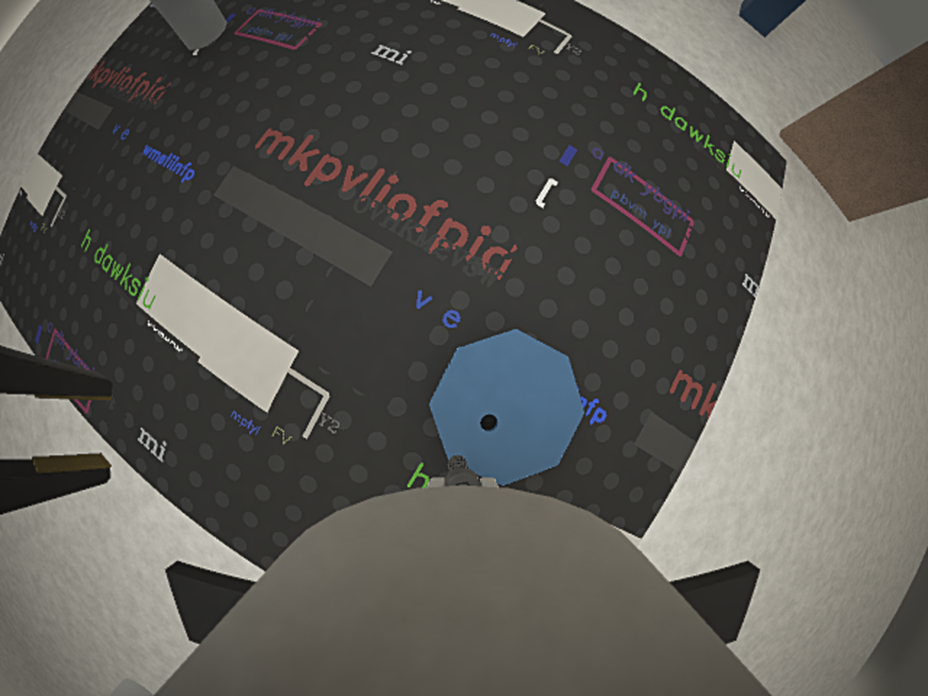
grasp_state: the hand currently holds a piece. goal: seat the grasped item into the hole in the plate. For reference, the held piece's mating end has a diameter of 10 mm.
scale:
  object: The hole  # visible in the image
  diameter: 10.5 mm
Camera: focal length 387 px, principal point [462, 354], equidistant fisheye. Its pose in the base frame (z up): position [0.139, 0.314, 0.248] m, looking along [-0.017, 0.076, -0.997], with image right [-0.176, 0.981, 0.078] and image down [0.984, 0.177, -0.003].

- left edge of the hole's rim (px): [480, 423]
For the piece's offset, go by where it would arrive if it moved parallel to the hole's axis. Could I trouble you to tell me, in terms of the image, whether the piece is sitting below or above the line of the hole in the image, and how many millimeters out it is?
Below, 16 mm
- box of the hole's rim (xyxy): [480, 414, 497, 431]
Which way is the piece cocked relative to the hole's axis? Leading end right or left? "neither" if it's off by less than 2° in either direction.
neither
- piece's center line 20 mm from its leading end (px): [459, 475]
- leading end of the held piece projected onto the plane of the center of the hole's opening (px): [453, 450]
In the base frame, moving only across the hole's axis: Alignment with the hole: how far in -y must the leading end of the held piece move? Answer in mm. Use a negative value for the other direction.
-18
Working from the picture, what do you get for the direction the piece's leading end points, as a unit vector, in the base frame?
[0.00, 0.00, -1.00]
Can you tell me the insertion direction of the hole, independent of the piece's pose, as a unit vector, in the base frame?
[0.00, 0.00, -1.00]
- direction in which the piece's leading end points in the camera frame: [-0.08, 0.01, 1.00]
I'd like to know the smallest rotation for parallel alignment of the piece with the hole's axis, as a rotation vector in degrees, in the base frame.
[0, 0, 0]
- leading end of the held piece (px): [457, 463]
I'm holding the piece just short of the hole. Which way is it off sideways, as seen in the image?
Left.
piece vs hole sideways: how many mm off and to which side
21 mm, left
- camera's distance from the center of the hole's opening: 23.0 cm
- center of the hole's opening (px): [489, 422]
